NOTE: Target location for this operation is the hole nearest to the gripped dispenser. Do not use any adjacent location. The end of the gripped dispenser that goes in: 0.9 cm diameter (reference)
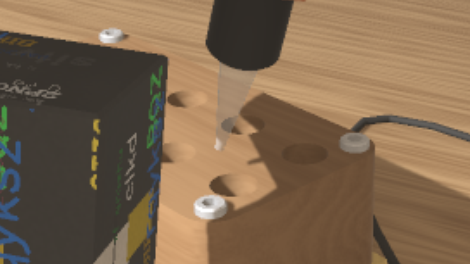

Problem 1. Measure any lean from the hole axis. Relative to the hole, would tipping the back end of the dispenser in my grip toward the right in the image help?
No

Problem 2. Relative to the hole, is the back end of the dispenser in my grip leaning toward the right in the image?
Yes

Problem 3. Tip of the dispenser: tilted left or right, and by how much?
Left by 12°

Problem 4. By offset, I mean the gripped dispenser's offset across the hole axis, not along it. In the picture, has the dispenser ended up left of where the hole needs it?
Yes

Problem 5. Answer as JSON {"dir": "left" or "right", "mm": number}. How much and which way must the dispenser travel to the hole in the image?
{"dir": "right", "mm": 3}

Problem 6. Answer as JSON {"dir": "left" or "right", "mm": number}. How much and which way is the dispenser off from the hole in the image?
{"dir": "left", "mm": 3}

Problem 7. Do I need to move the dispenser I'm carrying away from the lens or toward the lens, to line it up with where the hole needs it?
I need to move it toward the lens.

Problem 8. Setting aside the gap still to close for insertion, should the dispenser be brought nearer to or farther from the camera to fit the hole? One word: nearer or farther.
nearer

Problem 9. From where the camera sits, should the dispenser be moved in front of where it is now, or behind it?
in front

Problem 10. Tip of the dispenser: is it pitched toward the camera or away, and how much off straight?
Away, 14°

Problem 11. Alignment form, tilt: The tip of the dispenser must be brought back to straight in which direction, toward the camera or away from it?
The tip must be brought back 14° toward the camera.
